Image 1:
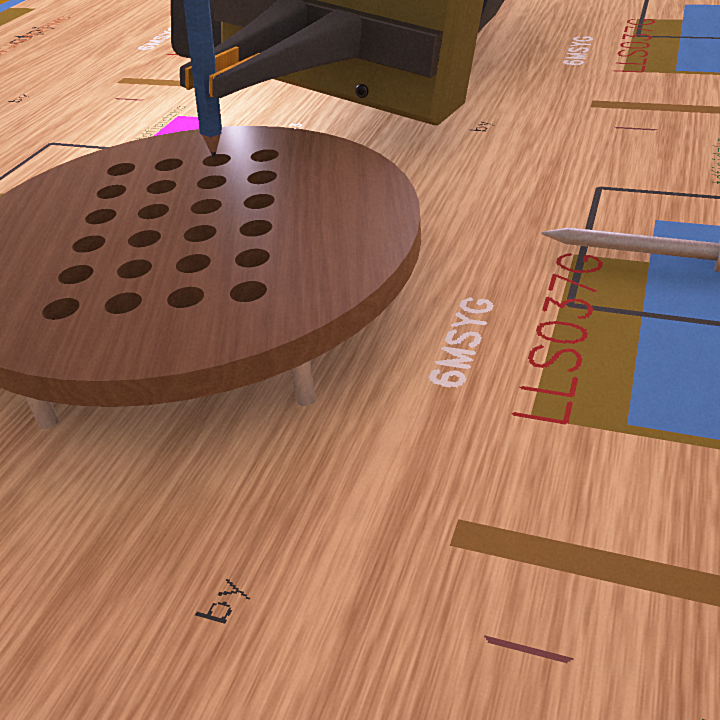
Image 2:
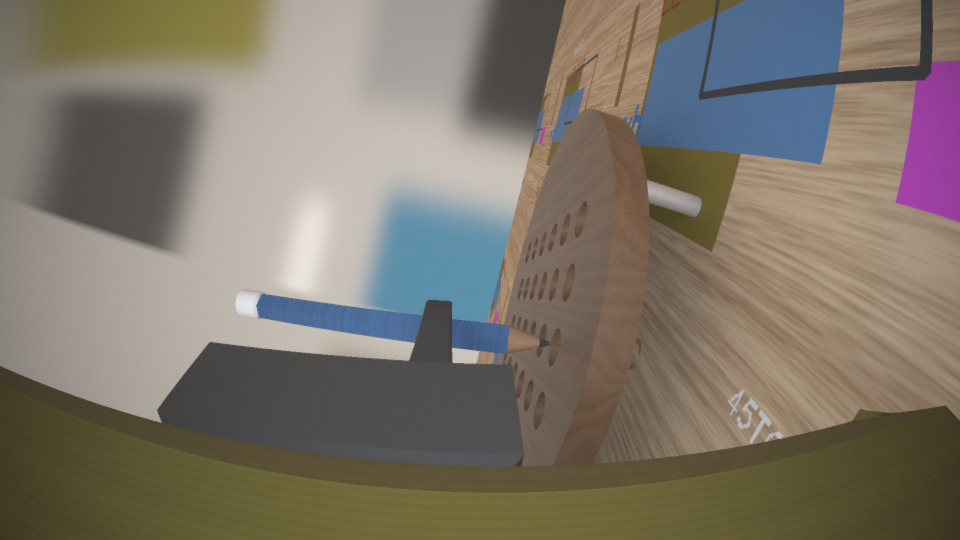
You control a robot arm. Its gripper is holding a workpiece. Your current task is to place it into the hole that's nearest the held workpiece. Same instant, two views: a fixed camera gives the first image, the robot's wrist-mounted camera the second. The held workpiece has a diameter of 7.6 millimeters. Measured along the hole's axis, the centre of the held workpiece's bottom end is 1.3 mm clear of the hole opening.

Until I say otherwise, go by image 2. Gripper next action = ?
Tilt the workpiece's rear end 6.0 degrees up in the image and 10.2 degrees closer to the camera, pivoting on its leading end. Move the workpiece 0.6 mm down in the image. Then push it straight in.
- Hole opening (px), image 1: [216, 160]
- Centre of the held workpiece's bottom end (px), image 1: [213, 156]
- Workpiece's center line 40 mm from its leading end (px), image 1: [200, 35]
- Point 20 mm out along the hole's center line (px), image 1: [203, 99]
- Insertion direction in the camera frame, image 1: [0.08, 0.77, 0.63]
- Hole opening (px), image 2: [554, 347]
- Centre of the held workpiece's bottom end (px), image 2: [549, 343]
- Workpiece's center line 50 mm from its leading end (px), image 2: [348, 319]
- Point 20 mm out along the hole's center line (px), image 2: [470, 329]
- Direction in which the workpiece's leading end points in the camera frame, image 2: [0.99, 0.09, -0.13]
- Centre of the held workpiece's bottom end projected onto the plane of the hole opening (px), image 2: [554, 344]
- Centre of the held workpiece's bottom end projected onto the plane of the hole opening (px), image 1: [214, 160]
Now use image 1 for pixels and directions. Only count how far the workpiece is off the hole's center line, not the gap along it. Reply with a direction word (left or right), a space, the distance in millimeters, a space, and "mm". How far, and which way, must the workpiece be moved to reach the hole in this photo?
right 0.6 mm
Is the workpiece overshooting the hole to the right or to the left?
left
